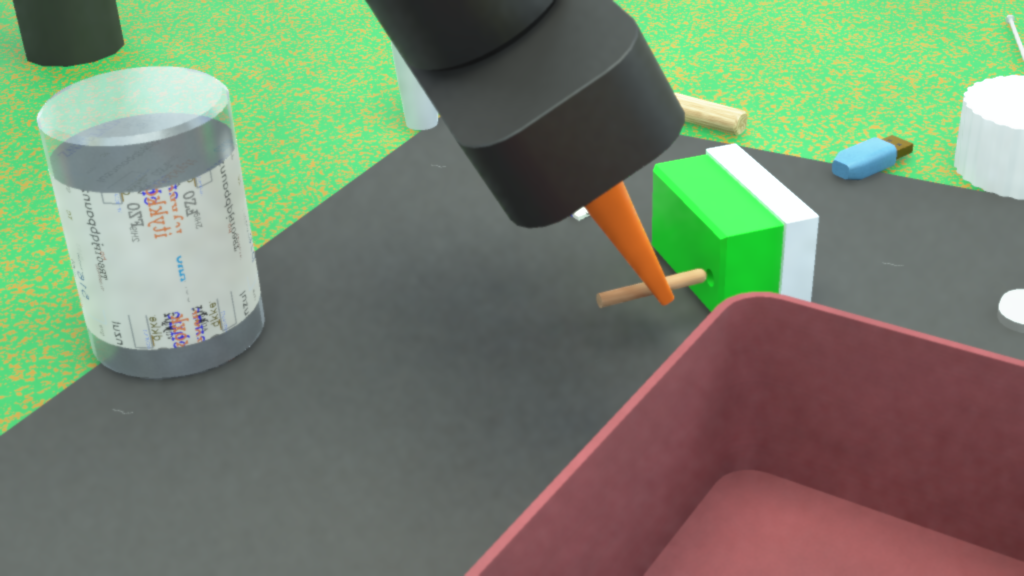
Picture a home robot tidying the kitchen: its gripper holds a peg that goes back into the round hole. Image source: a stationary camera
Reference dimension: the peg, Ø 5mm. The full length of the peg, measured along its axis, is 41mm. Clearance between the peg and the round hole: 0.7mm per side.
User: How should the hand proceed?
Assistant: Swing the peg's rear end 2° away from the camera, pivoting on its leading end. Shift the peg 1 mm down in the image and 3 mm away from the camera. Then slide it straight in.
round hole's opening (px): (710, 277)
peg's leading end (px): (705, 274)
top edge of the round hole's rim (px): (708, 268)
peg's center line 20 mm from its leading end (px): (654, 287)
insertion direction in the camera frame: [0.95, -0.20, 0.25]
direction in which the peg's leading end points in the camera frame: [0.93, -0.22, 0.29]
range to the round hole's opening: 47.8 cm
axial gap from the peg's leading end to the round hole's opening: 3 mm
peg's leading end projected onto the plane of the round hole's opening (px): (712, 272)
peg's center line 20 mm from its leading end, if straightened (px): (652, 285)
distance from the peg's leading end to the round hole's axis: 4 mm
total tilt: 3°
